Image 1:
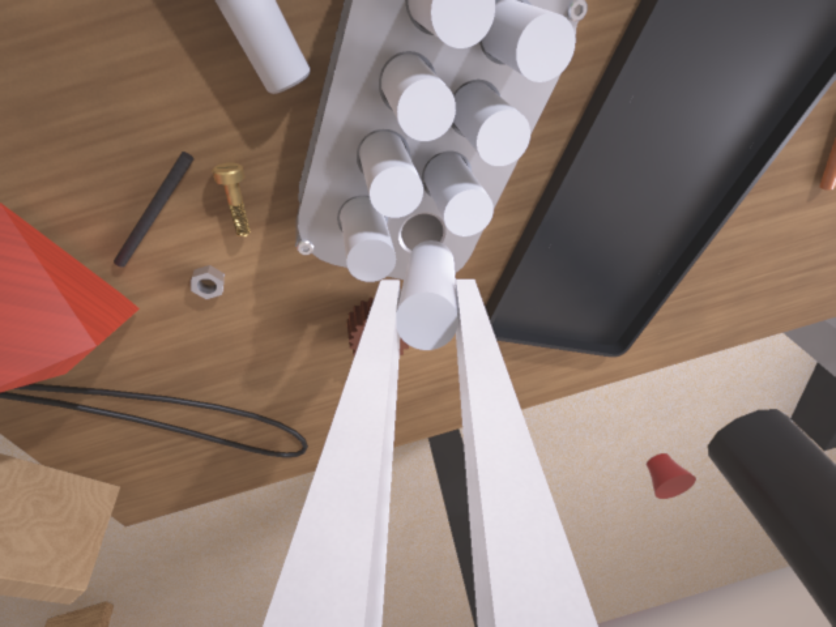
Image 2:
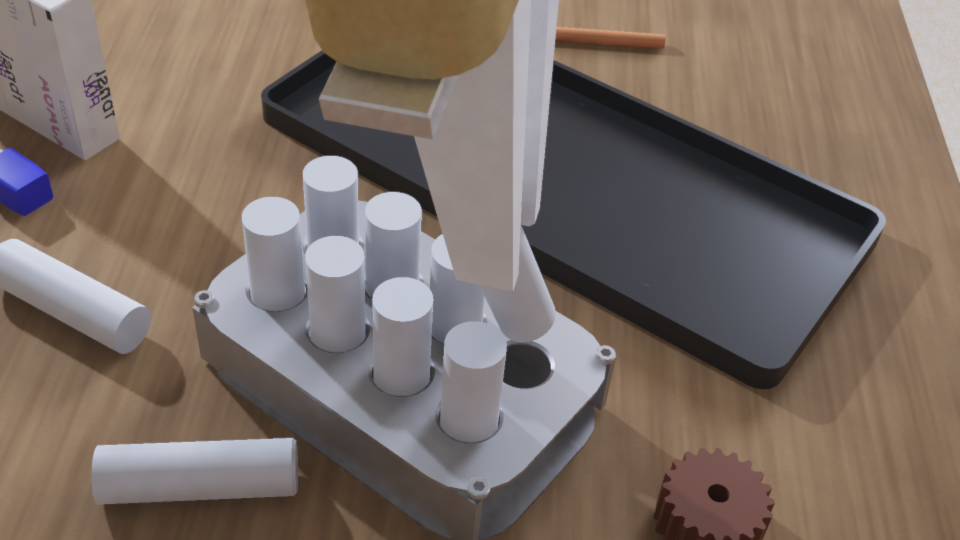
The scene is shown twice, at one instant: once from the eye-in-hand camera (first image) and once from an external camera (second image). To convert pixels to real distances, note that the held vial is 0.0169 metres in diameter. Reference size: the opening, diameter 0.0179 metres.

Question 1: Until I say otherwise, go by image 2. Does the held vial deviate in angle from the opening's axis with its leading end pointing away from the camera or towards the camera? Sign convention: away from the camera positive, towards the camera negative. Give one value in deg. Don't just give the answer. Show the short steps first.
Leading end at (527, 319)
10 mm back along its center line: (519, 300)
If it were straight, that would be at (531, 295)
The difference has a component of 4.5 px towards the camera
At about 2.56 px/mm, that's 4.5 / 2.56 = 1.8 mm
Its back end leans asin(1.8 / 10) = 10° that way, so its leading end points away from the camera
So: 10
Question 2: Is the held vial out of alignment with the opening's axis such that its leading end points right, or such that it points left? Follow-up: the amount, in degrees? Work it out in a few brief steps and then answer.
Leading end at (527, 319)
10 mm back along its center line: (519, 300)
If it were straight, that would be at (531, 295)
The difference has a component of 11.0 px left
At about 3.54 px/mm, that's 11.0 / 3.54 = 3.1 mm
Its back end leans asin(3.1 / 10) = 18° that way, so its leading end points right
So: Right, 18°
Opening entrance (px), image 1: (422, 234)
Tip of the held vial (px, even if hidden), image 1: (431, 261)
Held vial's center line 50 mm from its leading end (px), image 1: (427, 312)
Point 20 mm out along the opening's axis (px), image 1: (432, 259)
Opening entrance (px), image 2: (522, 363)
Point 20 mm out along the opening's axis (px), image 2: (527, 319)
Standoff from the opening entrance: 21.0 mm
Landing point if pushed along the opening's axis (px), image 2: (521, 366)
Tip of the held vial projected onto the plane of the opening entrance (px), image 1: (420, 234)
